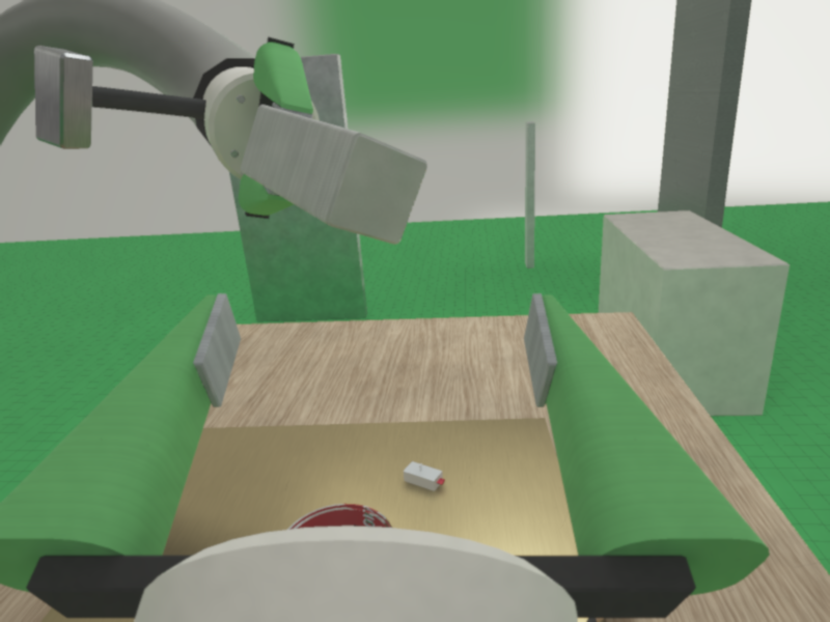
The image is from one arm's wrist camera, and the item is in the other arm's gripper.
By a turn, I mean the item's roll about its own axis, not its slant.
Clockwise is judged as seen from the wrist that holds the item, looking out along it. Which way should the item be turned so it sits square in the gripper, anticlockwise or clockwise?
Clockwise

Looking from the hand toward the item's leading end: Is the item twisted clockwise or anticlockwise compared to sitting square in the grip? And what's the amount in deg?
Anticlockwise, 11 degrees
